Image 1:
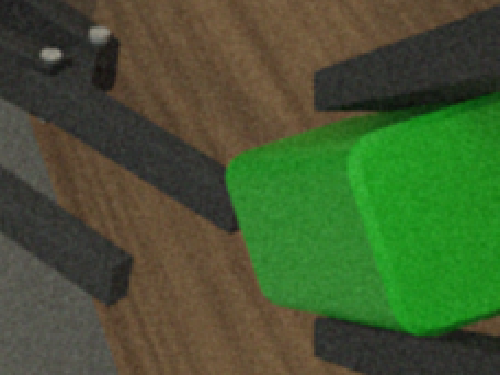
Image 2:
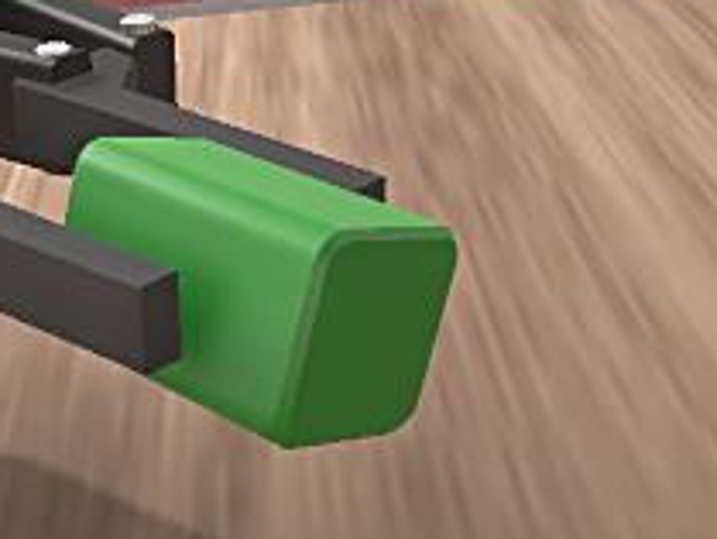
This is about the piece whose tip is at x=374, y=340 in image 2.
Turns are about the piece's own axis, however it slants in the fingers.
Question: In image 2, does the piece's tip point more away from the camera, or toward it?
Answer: Toward
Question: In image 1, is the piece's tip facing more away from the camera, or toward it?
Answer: Away
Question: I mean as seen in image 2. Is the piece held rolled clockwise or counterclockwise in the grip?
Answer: Clockwise
